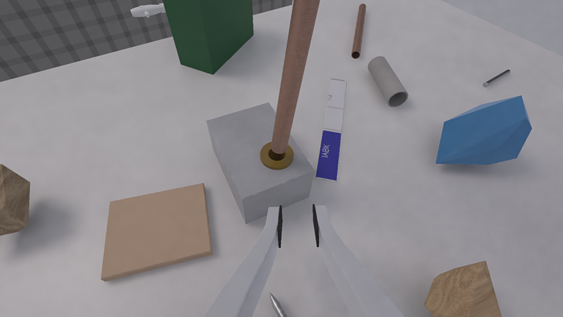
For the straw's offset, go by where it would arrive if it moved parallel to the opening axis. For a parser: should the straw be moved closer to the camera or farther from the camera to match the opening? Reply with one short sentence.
It should be moved farther from the camera.
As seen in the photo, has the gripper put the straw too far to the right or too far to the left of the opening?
It has put it too far to the right.
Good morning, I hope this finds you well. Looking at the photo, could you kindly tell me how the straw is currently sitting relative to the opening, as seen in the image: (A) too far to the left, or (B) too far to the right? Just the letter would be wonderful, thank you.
B
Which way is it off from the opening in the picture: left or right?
Right
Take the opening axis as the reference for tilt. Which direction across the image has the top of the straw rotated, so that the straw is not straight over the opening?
Right
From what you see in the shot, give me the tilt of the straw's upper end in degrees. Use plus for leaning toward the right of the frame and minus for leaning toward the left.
5°
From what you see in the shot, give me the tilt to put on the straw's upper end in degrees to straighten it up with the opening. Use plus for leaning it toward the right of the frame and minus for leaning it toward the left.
-5°
